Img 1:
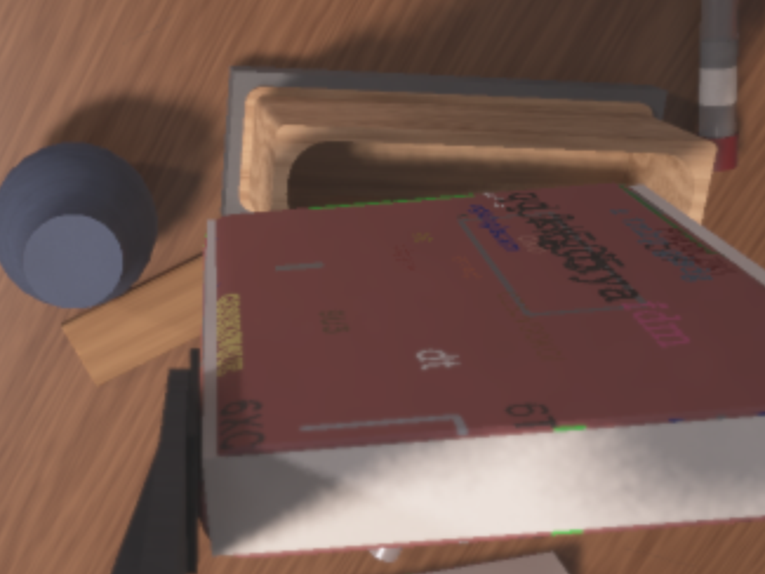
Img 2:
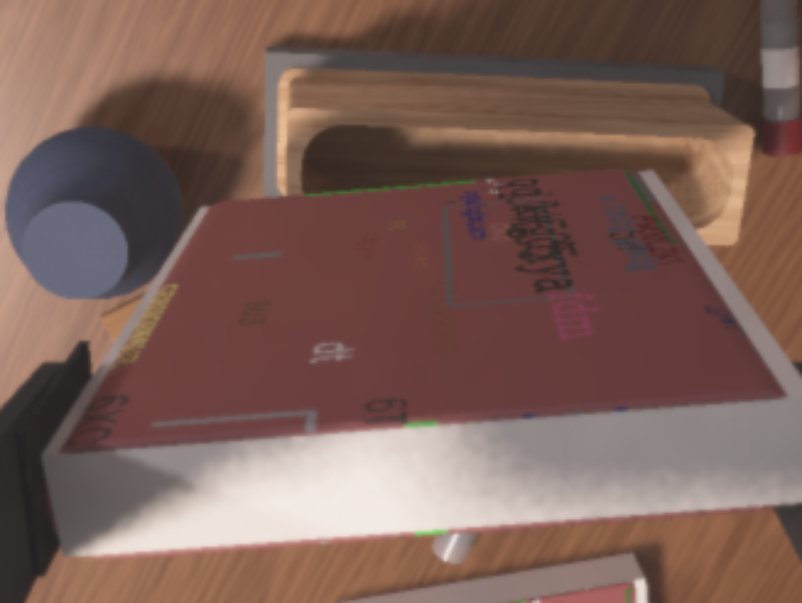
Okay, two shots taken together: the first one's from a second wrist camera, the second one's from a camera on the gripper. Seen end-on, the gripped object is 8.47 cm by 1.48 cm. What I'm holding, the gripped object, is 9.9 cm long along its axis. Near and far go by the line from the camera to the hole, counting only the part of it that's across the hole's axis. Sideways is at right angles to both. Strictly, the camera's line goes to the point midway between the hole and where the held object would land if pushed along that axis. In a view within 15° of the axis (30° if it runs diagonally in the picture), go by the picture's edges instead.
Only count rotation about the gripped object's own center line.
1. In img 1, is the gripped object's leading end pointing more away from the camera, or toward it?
away
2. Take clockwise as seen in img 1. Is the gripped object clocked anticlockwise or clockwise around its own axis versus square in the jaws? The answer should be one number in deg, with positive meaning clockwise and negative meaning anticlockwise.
-5
